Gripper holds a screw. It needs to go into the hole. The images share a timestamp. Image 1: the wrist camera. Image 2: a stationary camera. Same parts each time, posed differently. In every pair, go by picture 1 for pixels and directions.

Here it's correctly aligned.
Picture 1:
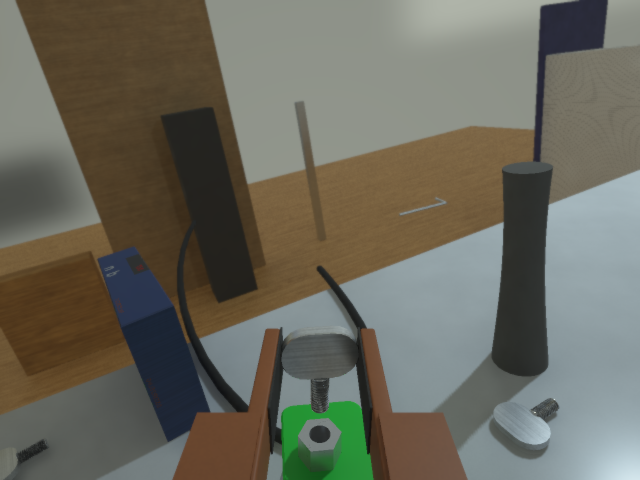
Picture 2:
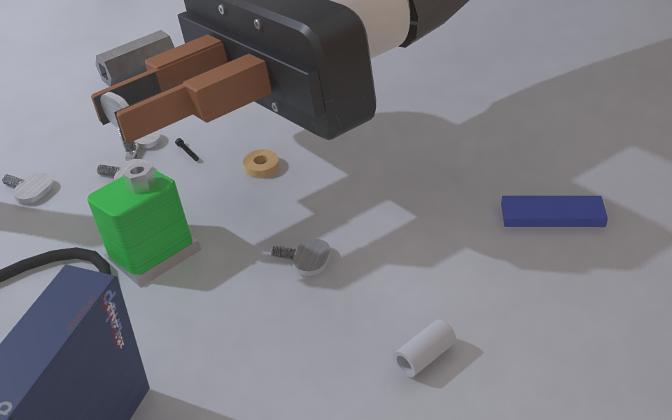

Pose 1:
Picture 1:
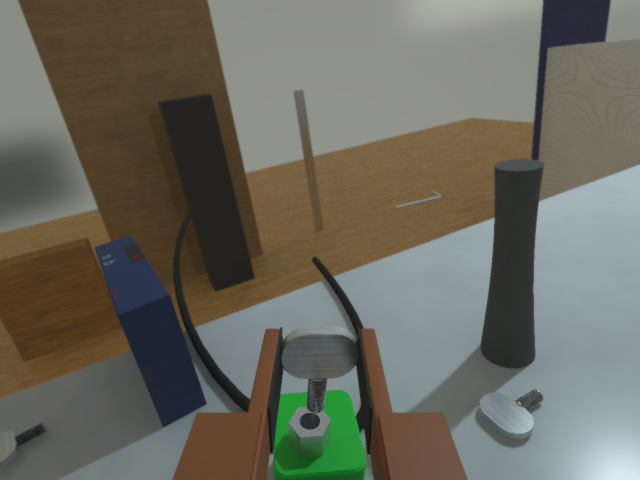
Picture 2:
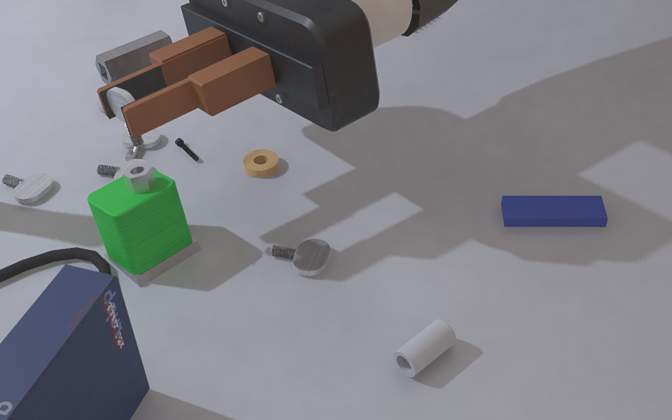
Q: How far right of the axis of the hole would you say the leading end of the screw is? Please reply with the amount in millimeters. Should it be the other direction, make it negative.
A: +2

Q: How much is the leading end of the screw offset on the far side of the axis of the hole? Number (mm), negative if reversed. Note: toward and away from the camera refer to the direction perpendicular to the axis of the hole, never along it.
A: -5

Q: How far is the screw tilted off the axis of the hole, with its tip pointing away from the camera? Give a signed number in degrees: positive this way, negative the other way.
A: -1

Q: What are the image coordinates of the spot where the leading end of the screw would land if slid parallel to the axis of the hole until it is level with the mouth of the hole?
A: (314, 433)

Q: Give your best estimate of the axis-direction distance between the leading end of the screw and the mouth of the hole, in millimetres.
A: 12

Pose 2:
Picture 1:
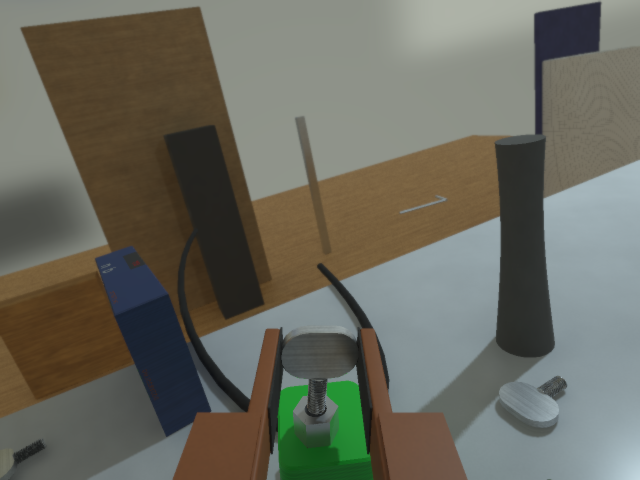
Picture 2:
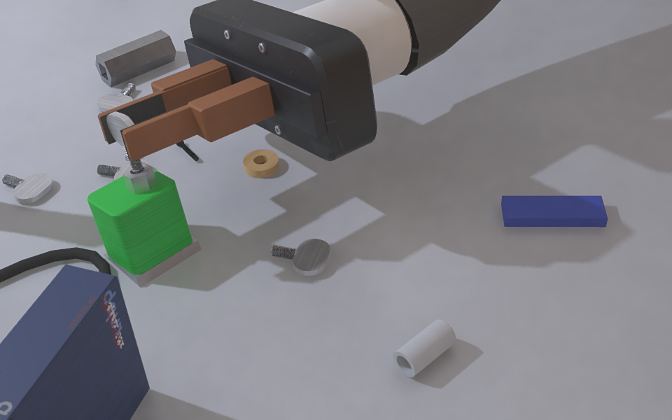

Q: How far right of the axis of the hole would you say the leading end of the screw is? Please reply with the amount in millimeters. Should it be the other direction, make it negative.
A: 0

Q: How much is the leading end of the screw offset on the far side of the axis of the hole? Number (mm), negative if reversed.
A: 0

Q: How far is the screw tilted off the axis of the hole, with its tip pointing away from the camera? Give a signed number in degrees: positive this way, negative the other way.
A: 0

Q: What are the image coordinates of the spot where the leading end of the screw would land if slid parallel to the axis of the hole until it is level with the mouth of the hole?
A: (316, 409)

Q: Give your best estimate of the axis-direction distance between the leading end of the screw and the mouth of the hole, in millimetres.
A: 1

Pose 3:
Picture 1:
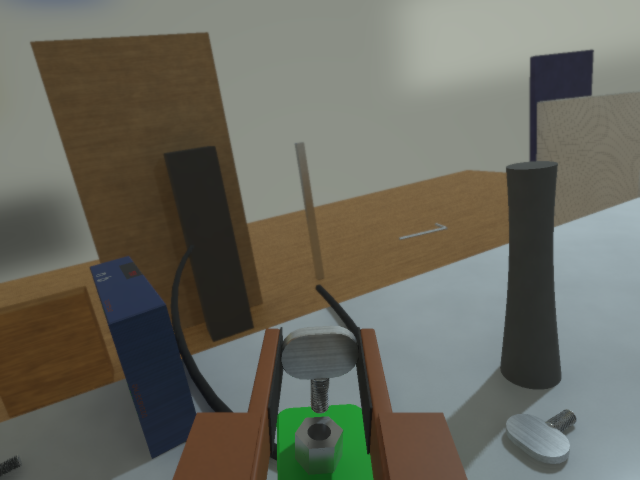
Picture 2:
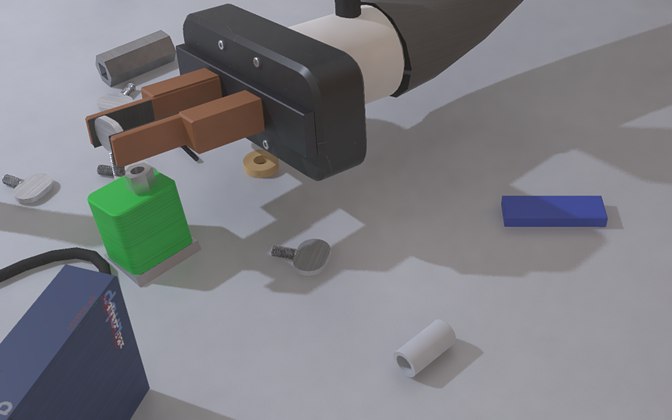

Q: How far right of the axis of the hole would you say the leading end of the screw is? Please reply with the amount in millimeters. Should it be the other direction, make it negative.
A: 0

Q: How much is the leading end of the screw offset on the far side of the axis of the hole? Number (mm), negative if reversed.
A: +9

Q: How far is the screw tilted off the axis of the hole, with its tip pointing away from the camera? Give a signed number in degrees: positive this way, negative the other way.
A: +6

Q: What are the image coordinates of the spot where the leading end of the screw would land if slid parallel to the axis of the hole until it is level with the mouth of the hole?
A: (319, 411)

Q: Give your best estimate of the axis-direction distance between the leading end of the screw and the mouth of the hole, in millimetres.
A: 2

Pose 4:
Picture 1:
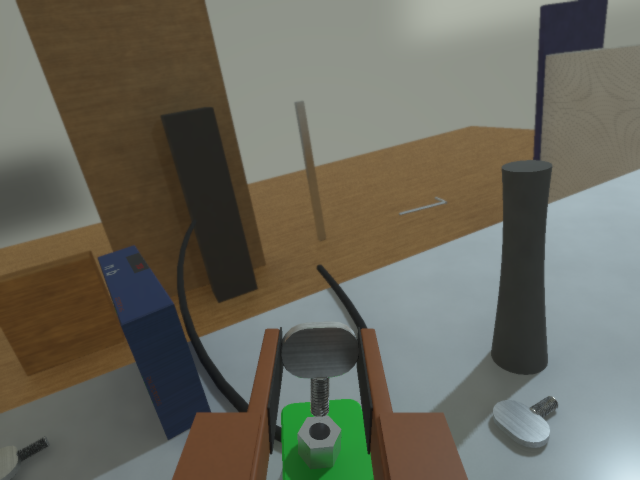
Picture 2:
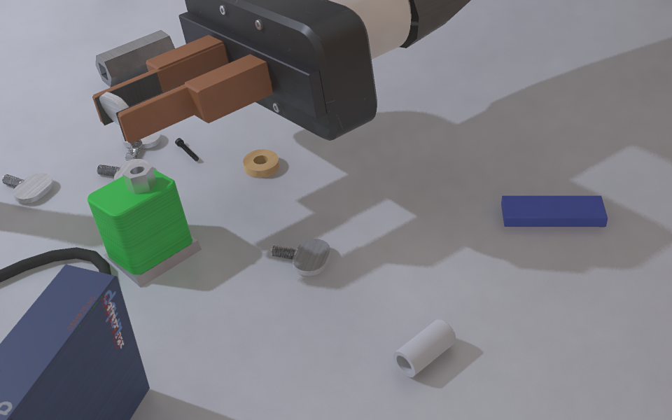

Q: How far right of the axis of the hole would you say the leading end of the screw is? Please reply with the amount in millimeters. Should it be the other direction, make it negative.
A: 0

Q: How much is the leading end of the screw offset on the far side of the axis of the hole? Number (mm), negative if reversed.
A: -4

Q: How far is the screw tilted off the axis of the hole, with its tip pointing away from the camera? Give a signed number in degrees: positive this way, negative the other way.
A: -10

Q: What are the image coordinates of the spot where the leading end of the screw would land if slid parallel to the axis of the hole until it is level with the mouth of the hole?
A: (319, 440)

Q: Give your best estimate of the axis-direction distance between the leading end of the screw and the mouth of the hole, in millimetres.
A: 12
